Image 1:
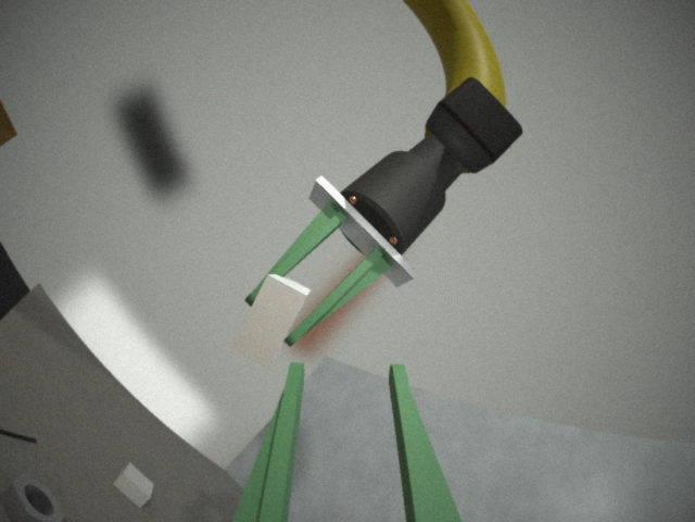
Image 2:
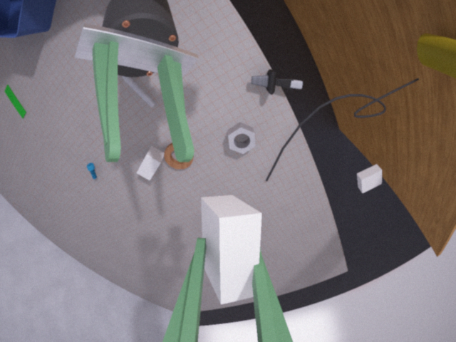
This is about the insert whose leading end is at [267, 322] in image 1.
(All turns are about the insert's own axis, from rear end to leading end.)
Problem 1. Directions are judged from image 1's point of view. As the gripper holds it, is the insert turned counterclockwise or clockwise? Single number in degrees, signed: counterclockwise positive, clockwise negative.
18

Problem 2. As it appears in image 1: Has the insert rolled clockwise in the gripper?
no

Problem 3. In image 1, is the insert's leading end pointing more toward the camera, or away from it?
toward
